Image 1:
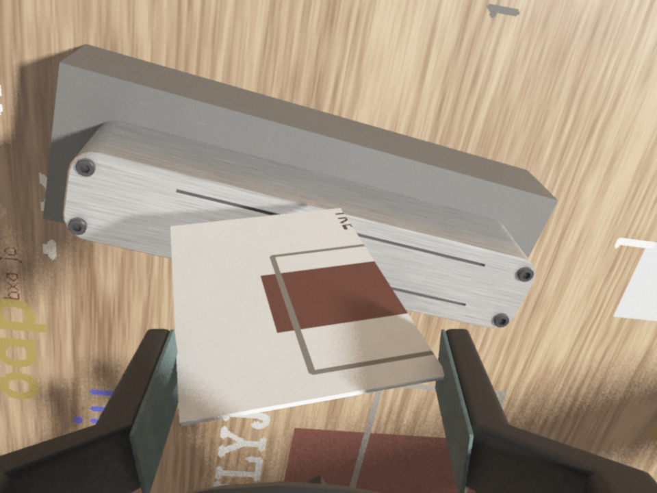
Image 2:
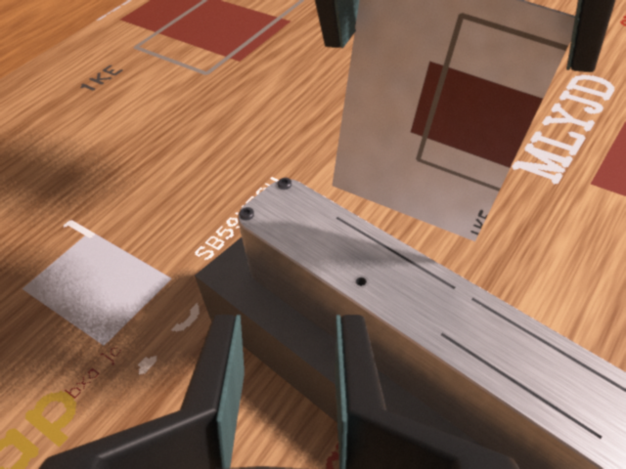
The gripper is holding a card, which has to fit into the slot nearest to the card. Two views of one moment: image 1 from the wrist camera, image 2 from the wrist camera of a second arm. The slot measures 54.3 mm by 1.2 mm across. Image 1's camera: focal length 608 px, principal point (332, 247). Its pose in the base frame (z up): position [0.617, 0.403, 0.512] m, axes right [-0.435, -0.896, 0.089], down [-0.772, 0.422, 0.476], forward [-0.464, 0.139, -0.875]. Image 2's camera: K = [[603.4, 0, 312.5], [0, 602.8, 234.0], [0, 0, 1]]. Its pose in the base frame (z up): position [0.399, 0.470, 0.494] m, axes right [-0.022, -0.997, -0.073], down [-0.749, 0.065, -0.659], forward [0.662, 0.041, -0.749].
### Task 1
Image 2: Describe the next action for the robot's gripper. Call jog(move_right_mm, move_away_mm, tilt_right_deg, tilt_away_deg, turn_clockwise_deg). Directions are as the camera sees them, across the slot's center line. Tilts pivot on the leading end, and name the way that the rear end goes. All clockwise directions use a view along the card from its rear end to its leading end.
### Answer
jog(-2.8, -4.1, -9, 2, 18)
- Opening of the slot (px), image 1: (255, 209)
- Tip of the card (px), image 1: (258, 217)
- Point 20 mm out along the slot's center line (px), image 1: (254, 236)
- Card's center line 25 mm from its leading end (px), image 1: (270, 254)
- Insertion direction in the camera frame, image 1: [-0.09, -0.48, 0.87]
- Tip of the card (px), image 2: (401, 212)
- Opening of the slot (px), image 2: (392, 250)
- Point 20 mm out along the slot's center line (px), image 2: (393, 213)
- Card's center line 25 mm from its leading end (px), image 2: (416, 162)
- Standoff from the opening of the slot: 16.5 mm
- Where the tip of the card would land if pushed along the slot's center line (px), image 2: (400, 242)
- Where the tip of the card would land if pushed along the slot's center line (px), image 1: (258, 196)
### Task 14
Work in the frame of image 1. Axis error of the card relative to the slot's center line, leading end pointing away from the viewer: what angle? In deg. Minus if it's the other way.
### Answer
1
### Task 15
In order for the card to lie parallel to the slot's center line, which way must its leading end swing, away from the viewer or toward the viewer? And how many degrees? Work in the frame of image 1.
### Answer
1° toward
